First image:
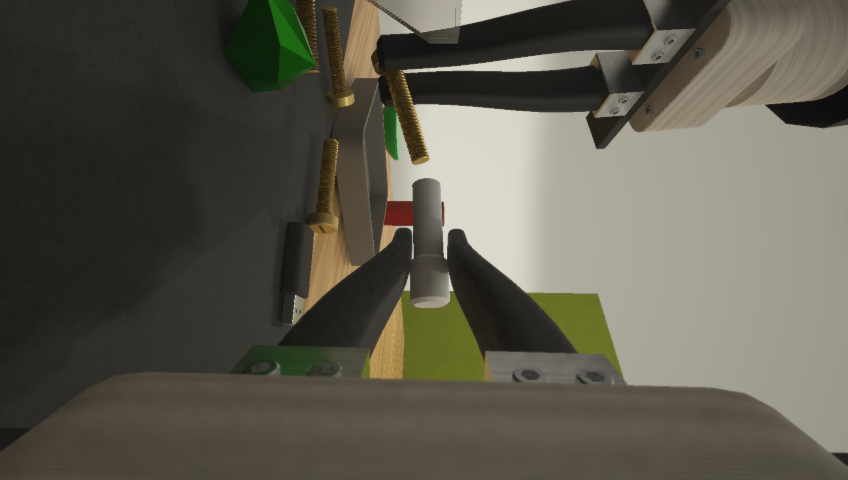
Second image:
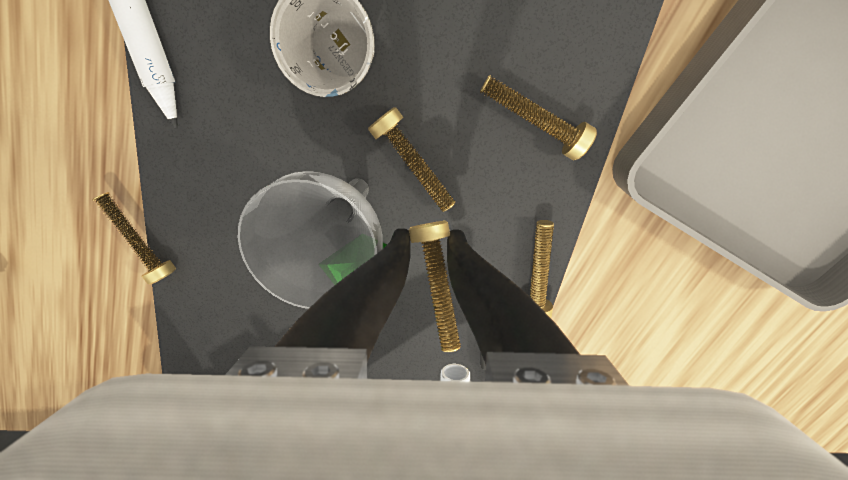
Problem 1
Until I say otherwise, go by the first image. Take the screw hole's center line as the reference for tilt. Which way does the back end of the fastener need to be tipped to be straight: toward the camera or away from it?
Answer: The back end needs to be tipped away from the camera.
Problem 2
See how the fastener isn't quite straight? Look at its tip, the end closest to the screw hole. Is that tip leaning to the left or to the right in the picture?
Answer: Right
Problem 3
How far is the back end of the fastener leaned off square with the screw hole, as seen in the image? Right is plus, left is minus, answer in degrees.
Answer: -15°
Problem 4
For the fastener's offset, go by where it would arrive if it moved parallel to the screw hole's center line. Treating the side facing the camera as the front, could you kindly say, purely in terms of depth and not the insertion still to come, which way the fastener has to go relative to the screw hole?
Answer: Toward the back
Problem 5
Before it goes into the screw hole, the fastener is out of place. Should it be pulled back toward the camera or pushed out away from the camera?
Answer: Pushed out
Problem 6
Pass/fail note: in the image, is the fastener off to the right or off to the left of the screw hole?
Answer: Off to the left
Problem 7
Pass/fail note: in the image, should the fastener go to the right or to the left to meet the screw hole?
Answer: To the right
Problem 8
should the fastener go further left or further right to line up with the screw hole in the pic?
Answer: further right
